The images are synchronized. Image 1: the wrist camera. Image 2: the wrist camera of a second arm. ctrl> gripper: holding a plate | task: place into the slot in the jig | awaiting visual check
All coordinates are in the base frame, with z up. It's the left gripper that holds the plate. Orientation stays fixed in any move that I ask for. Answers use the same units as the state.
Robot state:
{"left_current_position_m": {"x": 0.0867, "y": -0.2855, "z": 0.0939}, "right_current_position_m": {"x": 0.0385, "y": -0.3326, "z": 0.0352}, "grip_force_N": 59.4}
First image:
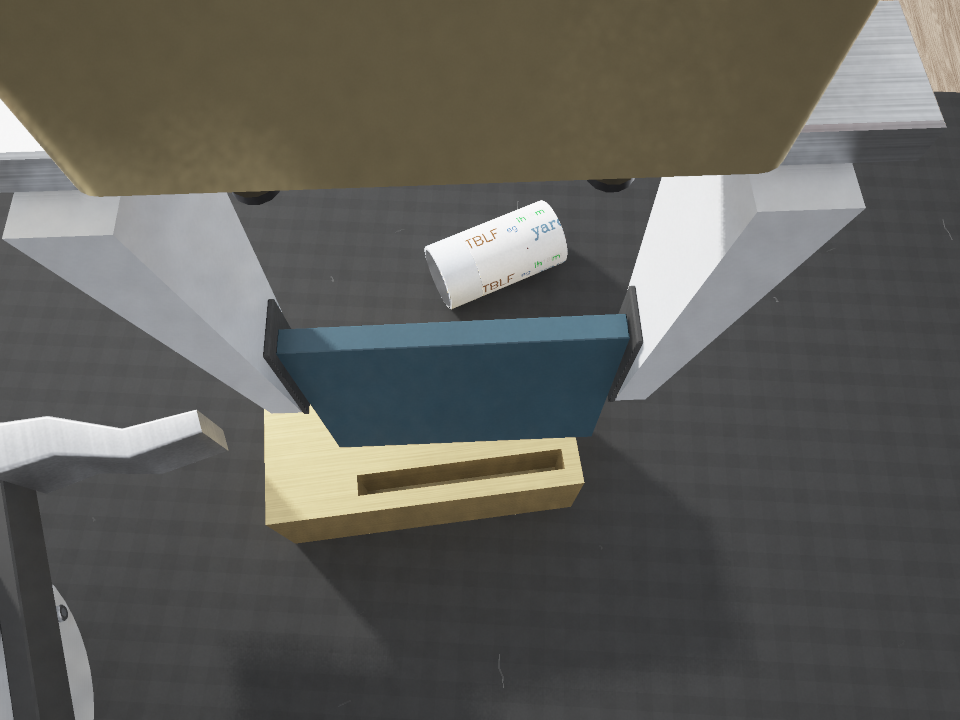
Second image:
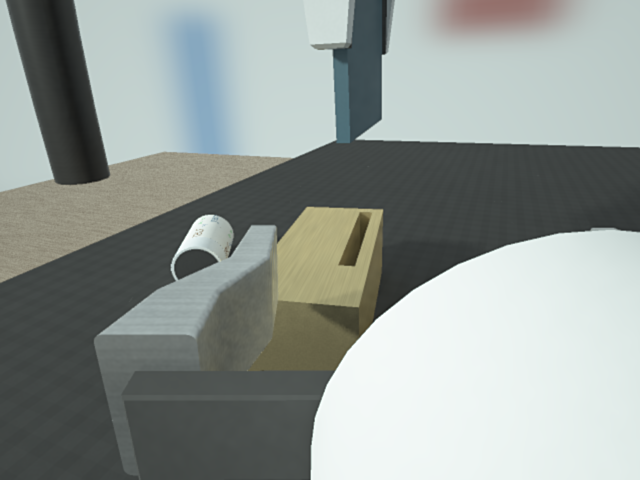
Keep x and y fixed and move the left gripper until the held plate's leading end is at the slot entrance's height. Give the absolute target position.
{"x": 0.0867, "y": -0.2855, "z": 0.0485}
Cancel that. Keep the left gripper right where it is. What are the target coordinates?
{"x": 0.0867, "y": -0.2855, "z": 0.0939}
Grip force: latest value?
59.4 N
